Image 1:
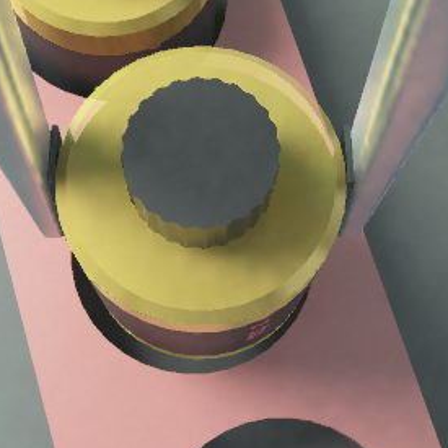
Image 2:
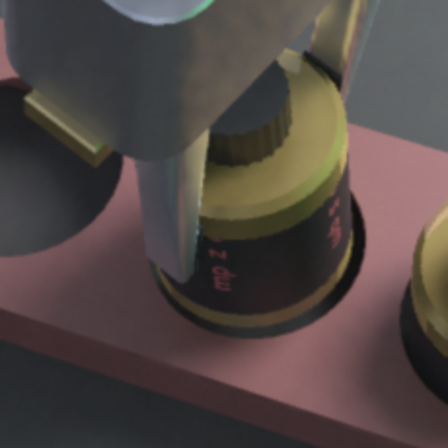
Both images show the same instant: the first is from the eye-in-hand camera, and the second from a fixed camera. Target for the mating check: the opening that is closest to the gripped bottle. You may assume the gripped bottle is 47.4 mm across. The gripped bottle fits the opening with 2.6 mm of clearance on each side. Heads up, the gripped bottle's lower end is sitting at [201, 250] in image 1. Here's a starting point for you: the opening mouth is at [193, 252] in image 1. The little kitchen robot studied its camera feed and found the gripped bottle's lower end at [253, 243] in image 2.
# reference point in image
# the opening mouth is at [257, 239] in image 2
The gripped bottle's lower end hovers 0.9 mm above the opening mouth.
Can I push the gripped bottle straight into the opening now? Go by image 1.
Yes. It's lined up and straight, so push it straight in.
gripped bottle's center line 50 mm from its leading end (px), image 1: [200, 178]
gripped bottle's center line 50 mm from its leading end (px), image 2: [238, 123]
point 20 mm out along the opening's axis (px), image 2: [252, 197]
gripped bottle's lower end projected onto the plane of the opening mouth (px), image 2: [253, 245]
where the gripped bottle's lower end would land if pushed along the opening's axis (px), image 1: [201, 251]
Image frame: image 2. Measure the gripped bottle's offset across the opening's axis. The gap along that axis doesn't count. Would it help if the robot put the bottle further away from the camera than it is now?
Yes
